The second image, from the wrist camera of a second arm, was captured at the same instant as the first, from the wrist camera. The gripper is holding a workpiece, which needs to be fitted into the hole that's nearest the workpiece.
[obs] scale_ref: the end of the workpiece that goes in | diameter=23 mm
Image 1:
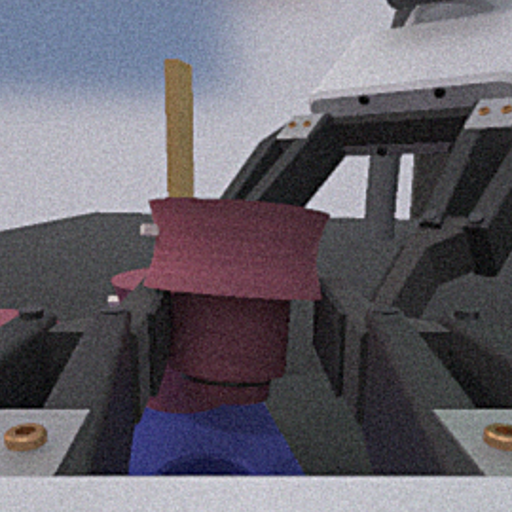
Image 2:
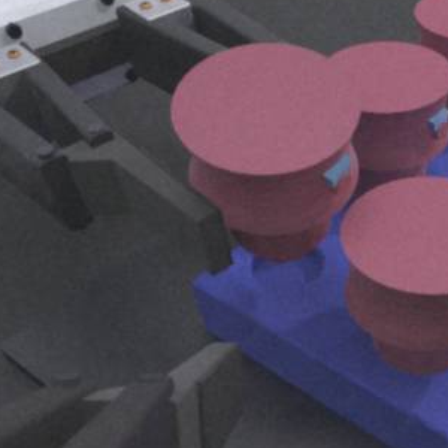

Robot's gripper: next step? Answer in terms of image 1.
Tilt the workpiece's upper end 5° to the left and 10° nearer to the camera, pivoting on its bottom. Move the workpiece 4.8 mm to the left and 7.4 mm nearer to the camera. Then guide it straight in.
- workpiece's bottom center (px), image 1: (224, 394)
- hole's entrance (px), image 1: (206, 477)
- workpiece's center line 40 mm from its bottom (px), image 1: (236, 237)
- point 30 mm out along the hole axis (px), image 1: (205, 364)
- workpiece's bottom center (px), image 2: (282, 234)
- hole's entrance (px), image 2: (286, 262)
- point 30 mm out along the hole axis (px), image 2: (274, 186)
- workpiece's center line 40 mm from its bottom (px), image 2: (269, 128)
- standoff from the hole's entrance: 19.2 mm
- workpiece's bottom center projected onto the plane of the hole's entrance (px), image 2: (289, 280)
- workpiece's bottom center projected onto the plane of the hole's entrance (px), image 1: (224, 462)
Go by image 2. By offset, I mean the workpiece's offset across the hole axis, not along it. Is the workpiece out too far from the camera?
No
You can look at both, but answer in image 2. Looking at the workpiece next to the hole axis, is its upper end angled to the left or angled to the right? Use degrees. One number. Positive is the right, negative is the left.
+1
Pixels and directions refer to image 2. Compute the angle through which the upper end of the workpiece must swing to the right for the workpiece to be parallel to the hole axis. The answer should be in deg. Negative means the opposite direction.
-1
